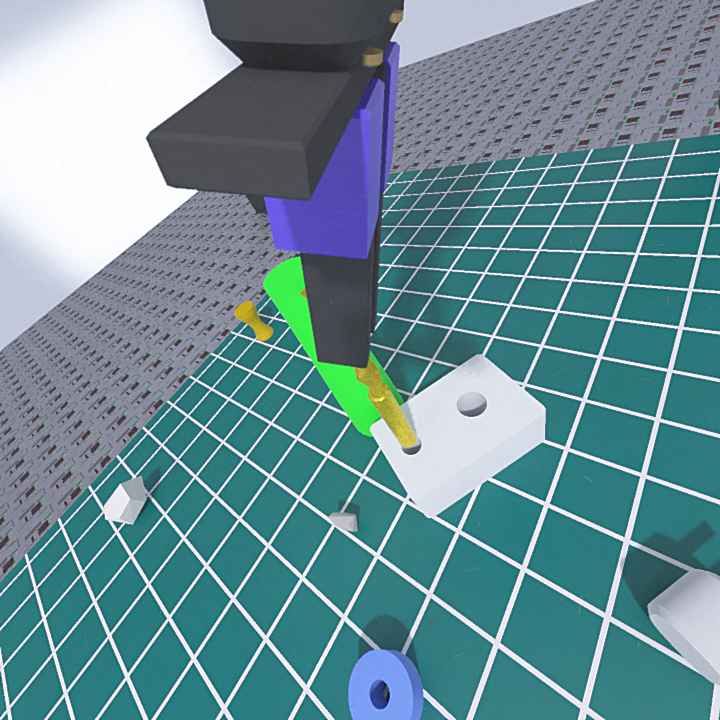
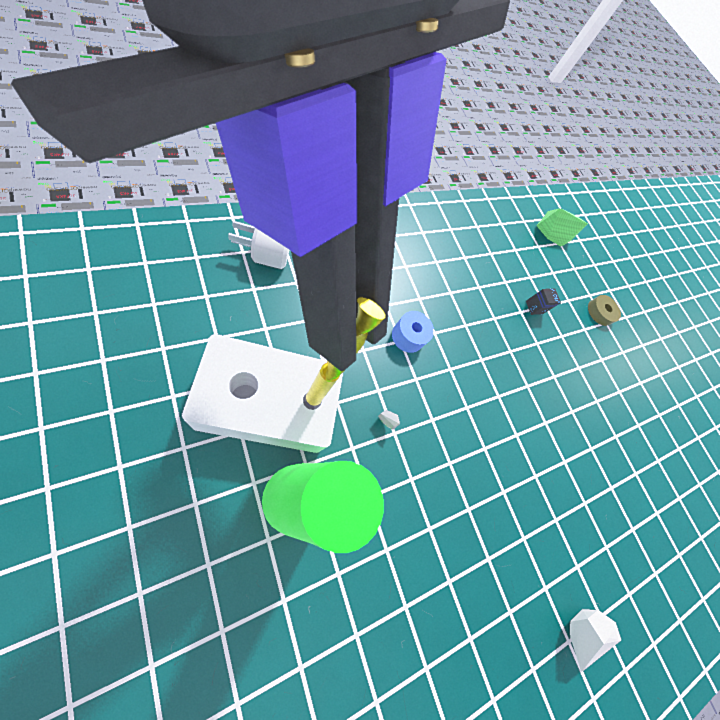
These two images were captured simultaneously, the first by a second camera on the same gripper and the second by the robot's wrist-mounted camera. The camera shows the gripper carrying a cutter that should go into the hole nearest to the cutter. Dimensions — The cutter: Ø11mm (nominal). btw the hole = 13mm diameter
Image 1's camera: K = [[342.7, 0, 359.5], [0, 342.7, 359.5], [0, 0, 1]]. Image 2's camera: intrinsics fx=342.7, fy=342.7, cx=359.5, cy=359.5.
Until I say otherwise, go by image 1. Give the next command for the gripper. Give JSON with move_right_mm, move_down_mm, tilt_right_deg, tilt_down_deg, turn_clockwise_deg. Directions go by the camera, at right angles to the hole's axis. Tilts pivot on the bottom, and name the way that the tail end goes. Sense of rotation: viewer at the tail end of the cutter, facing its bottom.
{"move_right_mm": 0.0, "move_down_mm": 0.0, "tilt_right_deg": 0, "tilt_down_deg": 0, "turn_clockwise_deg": 0}
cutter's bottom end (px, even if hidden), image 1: (408, 439)
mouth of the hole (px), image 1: (411, 445)
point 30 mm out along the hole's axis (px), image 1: (396, 421)
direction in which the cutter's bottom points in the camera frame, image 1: [0.38, 0.61, 0.70]
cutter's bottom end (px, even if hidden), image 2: (314, 397)
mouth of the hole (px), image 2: (312, 400)
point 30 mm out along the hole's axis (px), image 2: (320, 387)
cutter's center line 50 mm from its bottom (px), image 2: (329, 373)
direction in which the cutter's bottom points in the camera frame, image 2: [-0.28, 0.35, 0.90]
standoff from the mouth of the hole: 7.2 mm
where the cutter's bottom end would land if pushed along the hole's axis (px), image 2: (312, 400)
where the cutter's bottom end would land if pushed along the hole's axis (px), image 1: (411, 445)
